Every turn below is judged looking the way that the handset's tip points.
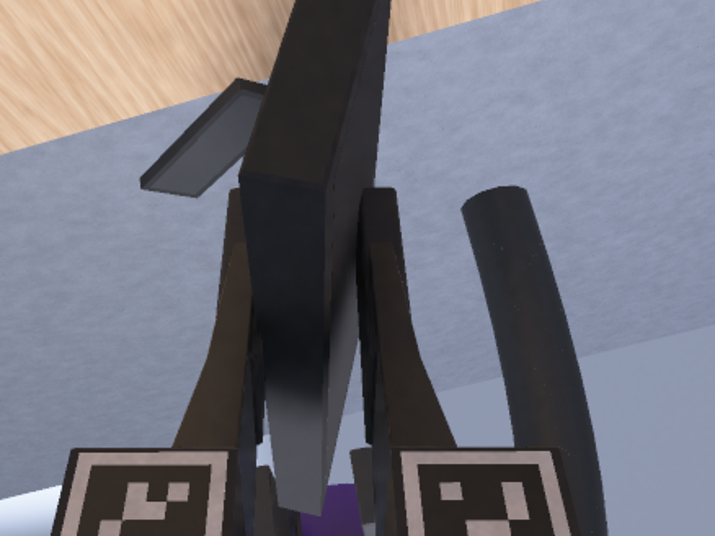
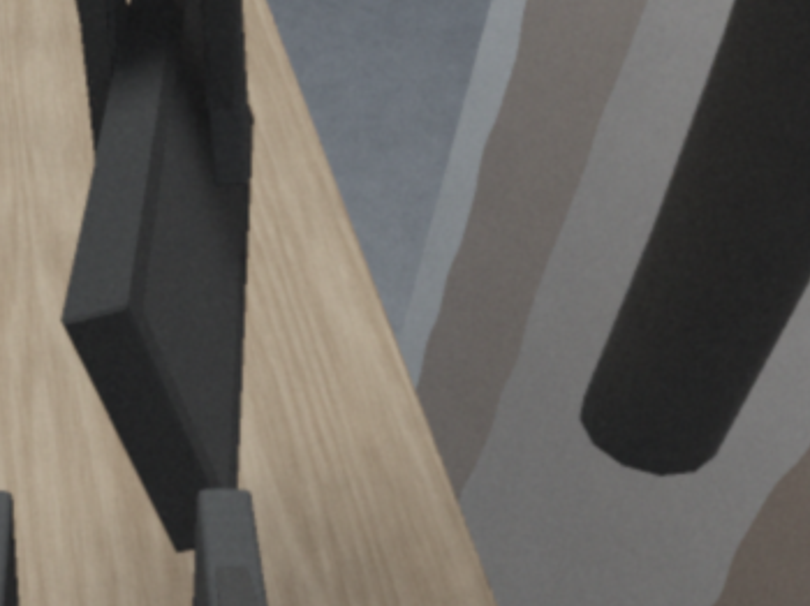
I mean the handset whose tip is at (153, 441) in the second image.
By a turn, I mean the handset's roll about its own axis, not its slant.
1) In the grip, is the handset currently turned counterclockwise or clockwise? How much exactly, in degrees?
Clockwise, 13°
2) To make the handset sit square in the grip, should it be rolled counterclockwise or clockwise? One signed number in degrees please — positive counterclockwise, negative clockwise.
13
